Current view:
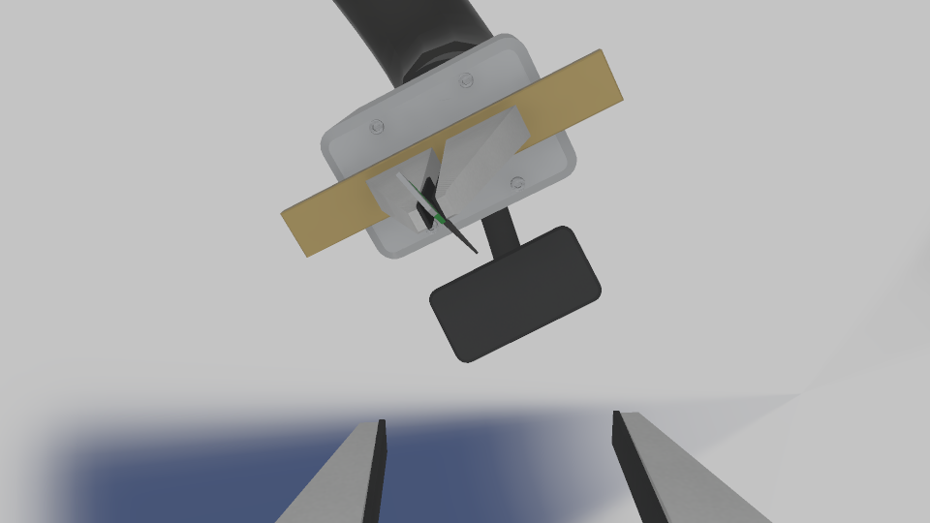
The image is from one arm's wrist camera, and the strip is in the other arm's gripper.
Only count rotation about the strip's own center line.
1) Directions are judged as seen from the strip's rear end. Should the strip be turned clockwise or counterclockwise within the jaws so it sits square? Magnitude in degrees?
Counterclockwise, 18 degrees
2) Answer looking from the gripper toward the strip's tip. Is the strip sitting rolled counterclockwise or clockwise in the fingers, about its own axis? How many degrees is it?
Clockwise, 18 degrees
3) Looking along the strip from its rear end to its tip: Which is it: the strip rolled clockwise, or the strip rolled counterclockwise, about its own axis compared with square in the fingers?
Clockwise
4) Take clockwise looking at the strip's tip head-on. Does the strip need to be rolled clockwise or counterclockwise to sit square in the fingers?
Clockwise
